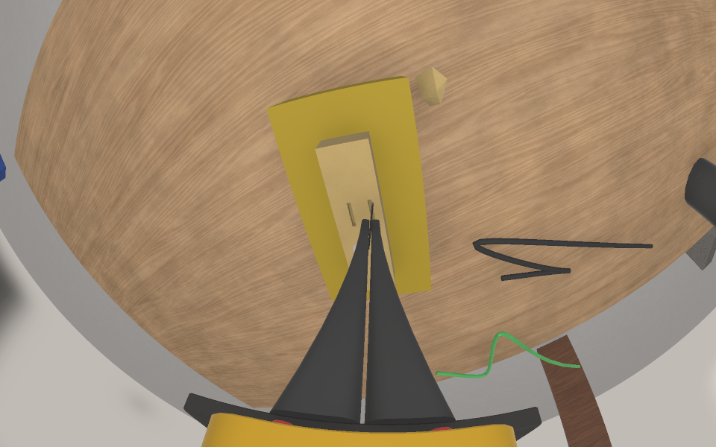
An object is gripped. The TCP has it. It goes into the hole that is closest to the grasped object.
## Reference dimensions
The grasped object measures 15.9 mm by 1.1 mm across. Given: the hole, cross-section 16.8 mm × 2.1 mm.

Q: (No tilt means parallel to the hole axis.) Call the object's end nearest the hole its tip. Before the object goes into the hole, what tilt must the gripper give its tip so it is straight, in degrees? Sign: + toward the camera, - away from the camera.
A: +13°
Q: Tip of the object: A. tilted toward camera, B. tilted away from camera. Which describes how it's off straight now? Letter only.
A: B
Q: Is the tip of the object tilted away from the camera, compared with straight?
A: Yes
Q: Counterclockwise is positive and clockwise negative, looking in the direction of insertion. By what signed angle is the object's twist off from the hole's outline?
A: -15°
